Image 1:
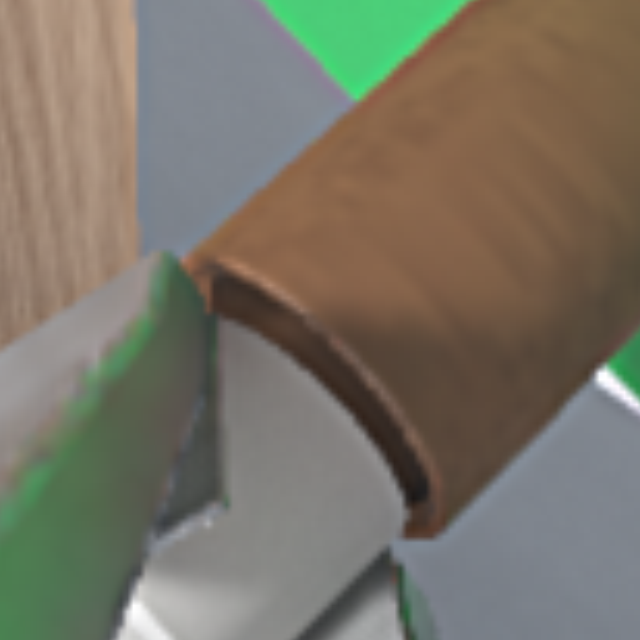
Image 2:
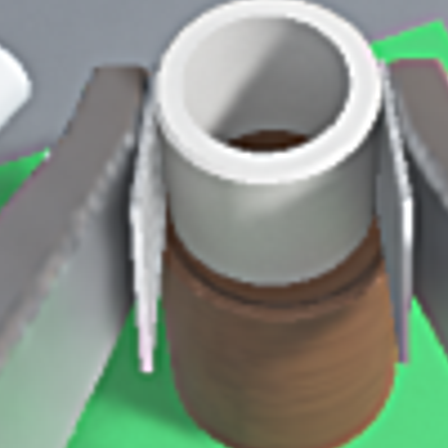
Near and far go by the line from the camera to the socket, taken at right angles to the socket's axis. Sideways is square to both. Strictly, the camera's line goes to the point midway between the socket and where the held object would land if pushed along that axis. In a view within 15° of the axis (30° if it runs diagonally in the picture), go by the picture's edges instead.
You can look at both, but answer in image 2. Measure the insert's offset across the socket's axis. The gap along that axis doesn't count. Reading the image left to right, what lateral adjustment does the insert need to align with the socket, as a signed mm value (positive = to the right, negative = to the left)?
+1 mm
